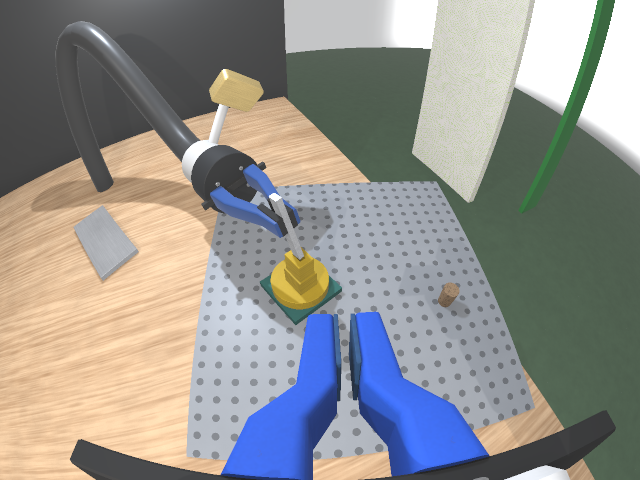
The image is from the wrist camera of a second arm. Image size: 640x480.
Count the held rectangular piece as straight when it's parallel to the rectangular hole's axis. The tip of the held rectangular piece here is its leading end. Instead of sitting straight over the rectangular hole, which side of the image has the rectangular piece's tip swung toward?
Right
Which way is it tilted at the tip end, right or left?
right
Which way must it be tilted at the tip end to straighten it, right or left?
left
